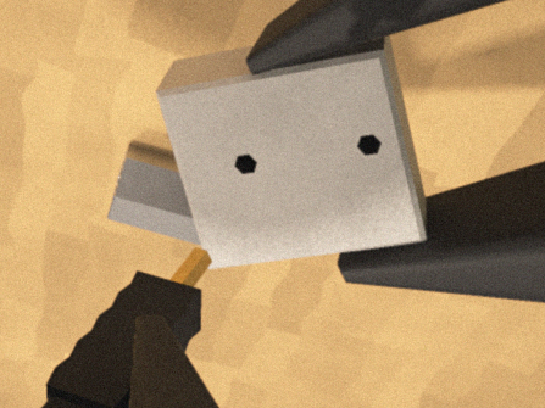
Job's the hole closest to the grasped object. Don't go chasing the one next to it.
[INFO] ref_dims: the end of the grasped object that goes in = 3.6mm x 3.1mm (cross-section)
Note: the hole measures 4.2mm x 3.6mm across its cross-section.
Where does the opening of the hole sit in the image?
[245, 164]
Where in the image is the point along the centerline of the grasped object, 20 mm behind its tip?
[136, 342]
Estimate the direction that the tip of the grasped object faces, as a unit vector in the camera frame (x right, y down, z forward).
[0.42, -0.36, 0.83]
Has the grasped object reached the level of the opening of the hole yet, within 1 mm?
no
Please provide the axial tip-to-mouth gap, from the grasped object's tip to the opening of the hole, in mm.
35.9
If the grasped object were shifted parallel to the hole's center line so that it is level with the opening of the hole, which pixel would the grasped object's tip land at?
[240, 147]
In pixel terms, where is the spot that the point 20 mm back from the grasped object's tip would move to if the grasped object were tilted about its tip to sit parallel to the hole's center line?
[170, 344]
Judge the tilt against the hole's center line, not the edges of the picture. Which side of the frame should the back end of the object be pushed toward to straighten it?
Right
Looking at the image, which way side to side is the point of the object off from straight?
Right
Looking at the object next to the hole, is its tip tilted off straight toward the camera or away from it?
Its tip is tilted off toward the camera.
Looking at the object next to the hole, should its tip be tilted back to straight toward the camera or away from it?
Its tip should be tilted back away from the camera.
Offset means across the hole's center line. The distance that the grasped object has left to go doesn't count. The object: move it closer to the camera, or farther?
Farther
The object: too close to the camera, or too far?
Too close
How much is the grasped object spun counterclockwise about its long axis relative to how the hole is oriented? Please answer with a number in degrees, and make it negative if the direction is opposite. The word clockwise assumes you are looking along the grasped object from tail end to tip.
-17
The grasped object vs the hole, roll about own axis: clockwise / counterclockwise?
clockwise
